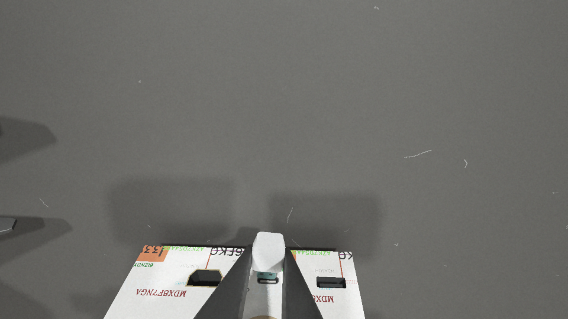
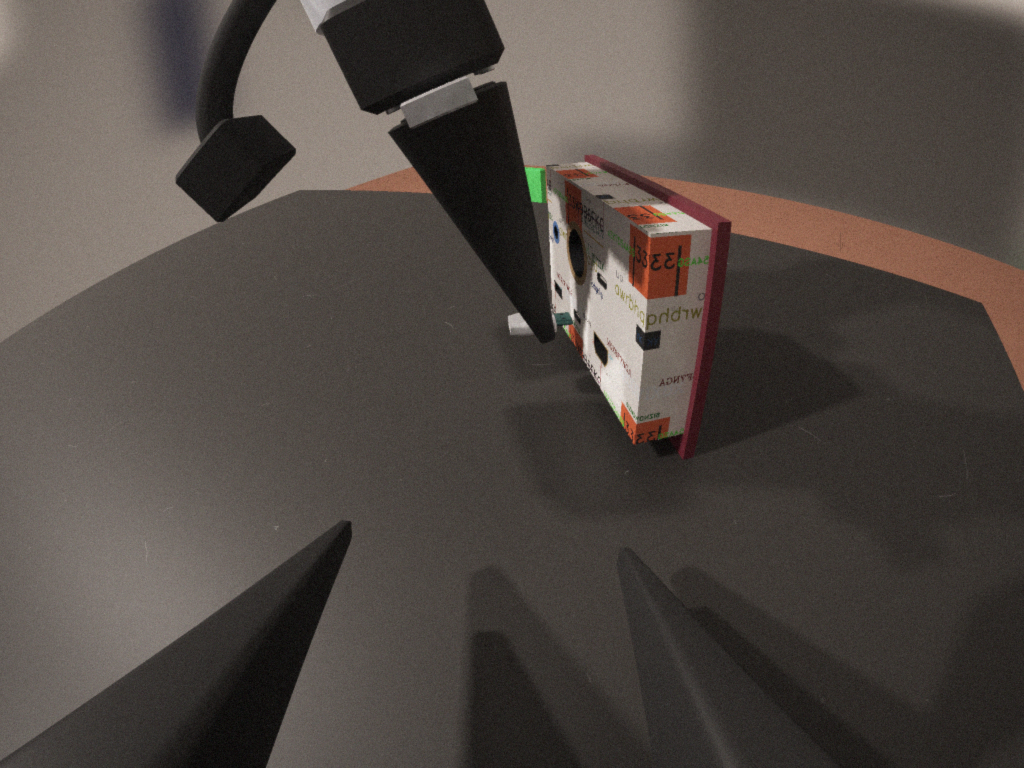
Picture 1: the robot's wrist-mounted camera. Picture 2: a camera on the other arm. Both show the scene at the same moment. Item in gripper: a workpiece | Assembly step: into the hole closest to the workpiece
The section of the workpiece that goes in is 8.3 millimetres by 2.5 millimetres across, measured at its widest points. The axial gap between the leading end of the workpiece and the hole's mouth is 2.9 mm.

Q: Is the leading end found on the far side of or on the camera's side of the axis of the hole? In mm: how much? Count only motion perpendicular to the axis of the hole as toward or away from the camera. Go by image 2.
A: 0.6 mm to the camera's side

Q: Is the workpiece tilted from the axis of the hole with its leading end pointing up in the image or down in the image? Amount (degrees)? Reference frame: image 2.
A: 2.3° down

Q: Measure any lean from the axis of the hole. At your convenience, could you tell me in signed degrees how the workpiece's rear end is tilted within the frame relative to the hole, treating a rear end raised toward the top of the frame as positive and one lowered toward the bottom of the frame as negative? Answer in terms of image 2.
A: +2.3°

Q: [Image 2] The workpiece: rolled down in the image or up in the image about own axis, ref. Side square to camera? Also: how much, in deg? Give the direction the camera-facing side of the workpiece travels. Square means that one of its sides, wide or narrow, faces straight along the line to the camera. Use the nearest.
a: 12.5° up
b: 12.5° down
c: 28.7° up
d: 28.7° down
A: d

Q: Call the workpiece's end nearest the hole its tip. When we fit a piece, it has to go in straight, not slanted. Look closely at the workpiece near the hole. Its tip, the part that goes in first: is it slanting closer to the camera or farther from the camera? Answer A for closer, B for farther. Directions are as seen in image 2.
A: A

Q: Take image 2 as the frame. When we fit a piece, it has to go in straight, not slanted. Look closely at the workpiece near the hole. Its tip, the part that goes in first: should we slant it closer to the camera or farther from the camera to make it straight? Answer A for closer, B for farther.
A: B

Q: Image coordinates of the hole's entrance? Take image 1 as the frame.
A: (267, 280)

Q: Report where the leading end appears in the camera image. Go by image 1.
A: (266, 276)

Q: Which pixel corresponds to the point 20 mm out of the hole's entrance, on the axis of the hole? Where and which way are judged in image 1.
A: (266, 250)

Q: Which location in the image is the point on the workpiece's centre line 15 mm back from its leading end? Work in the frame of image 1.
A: (268, 253)

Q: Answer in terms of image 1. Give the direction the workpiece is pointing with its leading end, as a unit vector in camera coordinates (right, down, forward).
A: [-0.09, 0.83, 0.55]

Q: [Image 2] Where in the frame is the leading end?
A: (570, 318)

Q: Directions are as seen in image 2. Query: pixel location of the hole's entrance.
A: (577, 316)

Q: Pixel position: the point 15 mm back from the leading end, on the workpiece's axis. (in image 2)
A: (533, 322)

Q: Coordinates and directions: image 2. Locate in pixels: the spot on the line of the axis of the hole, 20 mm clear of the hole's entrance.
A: (528, 323)

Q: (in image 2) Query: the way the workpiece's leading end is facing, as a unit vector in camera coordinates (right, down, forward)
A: [0.99, -0.13, 0.05]

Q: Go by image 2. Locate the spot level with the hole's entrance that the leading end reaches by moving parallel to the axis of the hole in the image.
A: (577, 317)

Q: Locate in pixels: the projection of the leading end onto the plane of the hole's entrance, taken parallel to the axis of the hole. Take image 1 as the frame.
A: (266, 280)

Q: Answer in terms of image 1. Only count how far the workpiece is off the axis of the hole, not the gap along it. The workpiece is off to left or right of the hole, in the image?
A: Left

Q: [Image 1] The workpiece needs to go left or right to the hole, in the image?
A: Right
